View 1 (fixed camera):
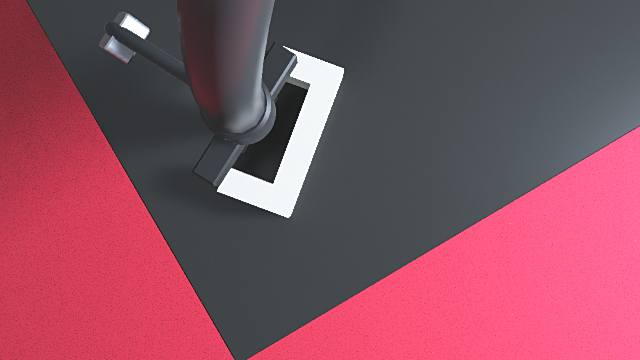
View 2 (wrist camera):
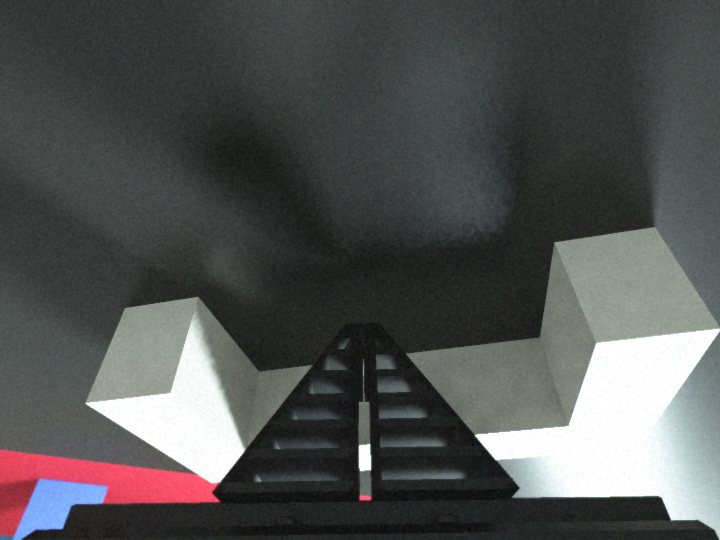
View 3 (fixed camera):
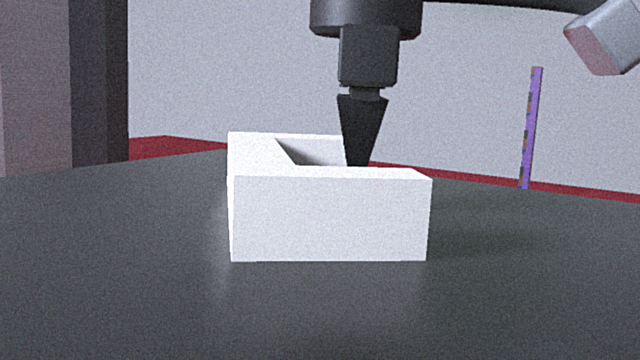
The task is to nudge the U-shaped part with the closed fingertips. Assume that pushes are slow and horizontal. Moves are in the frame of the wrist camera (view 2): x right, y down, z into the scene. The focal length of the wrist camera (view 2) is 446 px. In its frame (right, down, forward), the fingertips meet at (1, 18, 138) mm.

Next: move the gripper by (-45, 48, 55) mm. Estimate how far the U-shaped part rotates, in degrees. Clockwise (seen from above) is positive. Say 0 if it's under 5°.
-17

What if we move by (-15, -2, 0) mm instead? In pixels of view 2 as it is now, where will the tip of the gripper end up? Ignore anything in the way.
(313, 319)

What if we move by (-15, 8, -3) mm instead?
(314, 356)

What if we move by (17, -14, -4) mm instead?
(419, 282)
